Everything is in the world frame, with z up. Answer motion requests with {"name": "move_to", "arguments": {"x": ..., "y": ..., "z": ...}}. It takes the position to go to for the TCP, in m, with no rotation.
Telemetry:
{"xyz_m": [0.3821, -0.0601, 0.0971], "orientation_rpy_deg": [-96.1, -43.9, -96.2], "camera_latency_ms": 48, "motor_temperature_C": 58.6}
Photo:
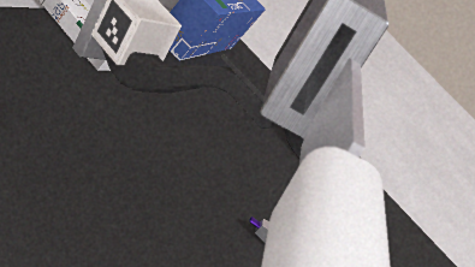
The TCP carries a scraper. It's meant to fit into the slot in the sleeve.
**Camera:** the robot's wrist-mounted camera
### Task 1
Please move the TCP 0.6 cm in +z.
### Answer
{"name": "move_to", "arguments": {"x": 0.3821, "y": -0.0601, "z": 0.1031}}
